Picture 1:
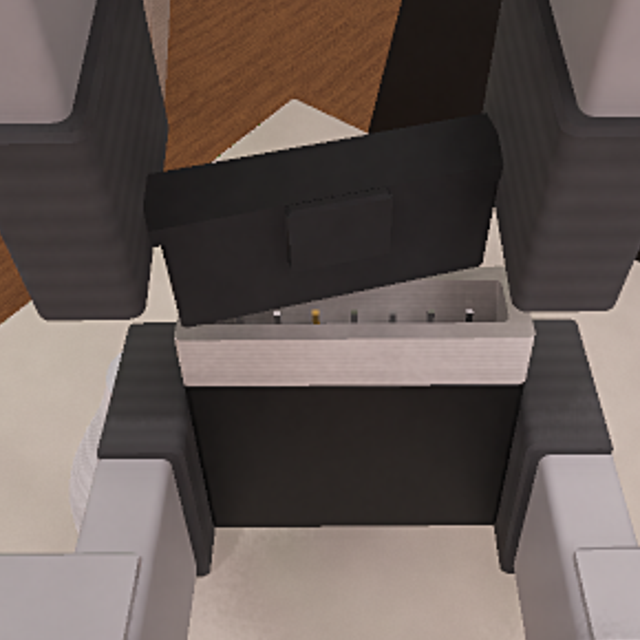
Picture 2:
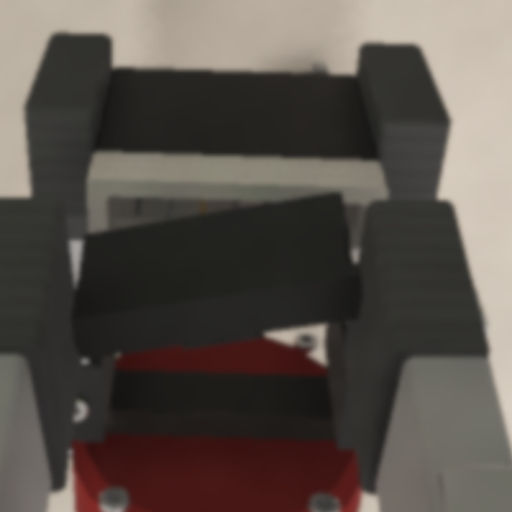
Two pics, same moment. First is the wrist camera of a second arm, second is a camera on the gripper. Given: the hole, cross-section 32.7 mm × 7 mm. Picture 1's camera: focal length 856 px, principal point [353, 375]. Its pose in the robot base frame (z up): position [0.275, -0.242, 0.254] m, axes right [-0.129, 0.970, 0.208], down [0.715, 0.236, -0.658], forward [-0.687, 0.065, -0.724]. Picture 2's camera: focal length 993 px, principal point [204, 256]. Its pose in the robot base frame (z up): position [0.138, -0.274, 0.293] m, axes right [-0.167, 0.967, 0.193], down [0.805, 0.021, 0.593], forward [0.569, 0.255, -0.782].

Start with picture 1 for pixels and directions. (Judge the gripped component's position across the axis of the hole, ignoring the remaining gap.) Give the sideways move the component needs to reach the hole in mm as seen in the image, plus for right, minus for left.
+2.6 mm
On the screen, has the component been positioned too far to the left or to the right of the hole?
It has been positioned too far to the left.
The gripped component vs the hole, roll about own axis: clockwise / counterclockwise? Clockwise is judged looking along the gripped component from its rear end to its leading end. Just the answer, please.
Counterclockwise
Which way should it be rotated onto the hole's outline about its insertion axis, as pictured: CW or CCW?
CW
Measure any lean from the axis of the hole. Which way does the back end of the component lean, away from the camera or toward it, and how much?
Toward the camera, 10 degrees.
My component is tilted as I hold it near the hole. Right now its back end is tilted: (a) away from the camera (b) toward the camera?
b
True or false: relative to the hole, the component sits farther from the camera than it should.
True
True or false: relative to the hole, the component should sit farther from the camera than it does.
False
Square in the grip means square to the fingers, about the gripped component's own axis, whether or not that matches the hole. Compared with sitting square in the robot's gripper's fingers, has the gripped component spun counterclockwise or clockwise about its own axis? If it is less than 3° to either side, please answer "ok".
Counterclockwise
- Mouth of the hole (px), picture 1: [354, 301]
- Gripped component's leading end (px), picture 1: [329, 274]
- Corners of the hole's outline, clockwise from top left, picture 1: [206, 282], [501, 279], [509, 322], [198, 324]
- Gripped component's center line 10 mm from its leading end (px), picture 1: [327, 205]
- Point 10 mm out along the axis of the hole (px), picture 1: [354, 225]
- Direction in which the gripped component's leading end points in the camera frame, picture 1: [-0.01, 0.56, 0.83]
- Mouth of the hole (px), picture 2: [235, 223]
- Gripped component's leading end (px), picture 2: [215, 230]
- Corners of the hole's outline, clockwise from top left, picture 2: [106, 195], [367, 204], [360, 250], [107, 242]
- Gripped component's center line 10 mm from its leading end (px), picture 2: [214, 289]
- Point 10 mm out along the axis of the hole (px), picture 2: [236, 269]
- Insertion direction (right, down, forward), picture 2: [0.02, -0.57, 0.82]
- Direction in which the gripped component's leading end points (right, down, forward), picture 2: [0.01, -0.70, 0.71]
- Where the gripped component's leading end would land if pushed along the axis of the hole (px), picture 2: [215, 217]
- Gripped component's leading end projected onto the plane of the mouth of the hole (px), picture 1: [330, 296]
